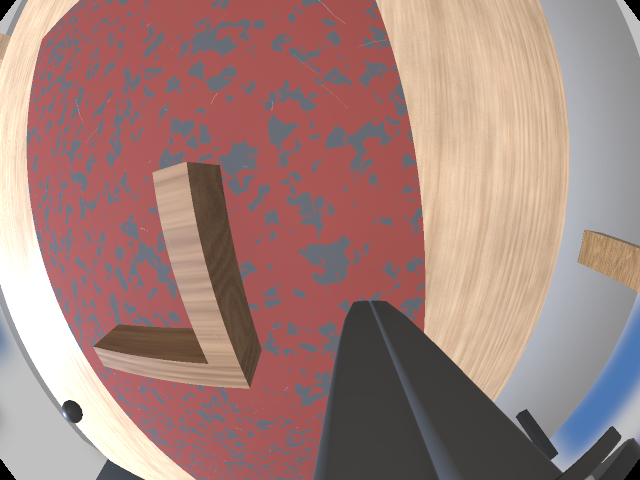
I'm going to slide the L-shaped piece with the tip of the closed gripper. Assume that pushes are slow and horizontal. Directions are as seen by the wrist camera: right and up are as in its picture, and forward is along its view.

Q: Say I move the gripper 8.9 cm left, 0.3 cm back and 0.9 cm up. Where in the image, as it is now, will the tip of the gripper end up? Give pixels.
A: (187, 282)

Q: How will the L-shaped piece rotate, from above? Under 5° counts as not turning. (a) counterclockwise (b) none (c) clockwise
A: a
